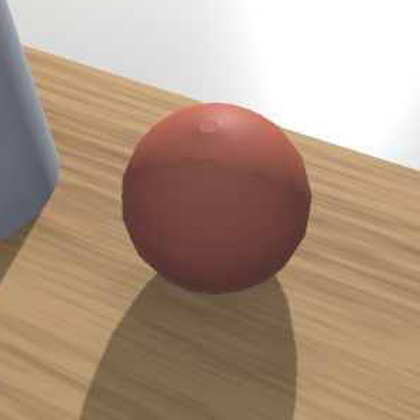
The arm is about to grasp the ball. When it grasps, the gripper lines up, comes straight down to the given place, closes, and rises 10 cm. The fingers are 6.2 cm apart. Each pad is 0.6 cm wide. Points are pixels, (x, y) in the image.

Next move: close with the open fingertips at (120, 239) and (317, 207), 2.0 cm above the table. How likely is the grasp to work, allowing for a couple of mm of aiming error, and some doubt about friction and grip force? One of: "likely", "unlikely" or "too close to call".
likely
